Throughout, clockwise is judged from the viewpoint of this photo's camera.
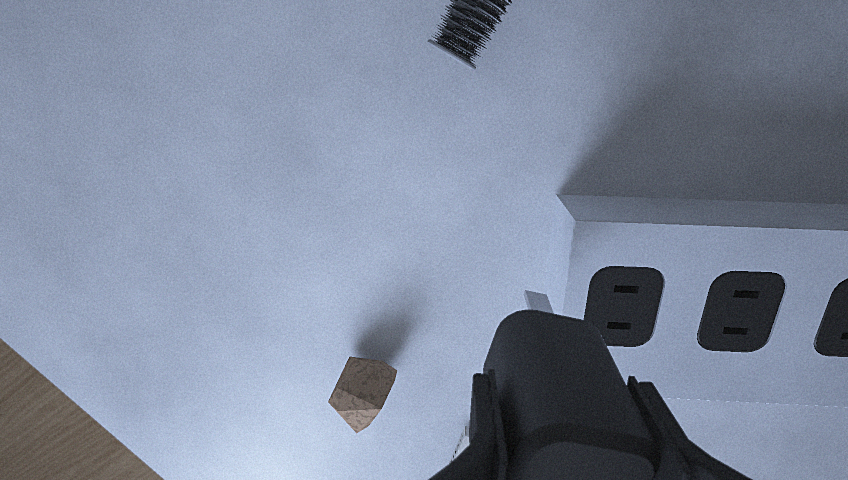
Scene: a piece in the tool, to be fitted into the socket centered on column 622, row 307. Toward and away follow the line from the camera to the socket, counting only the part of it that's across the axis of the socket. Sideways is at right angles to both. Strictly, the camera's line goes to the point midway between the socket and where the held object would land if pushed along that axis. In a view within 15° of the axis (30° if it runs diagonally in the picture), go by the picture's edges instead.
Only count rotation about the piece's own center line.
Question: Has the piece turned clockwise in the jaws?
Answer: yes
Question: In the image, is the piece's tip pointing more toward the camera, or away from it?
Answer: away
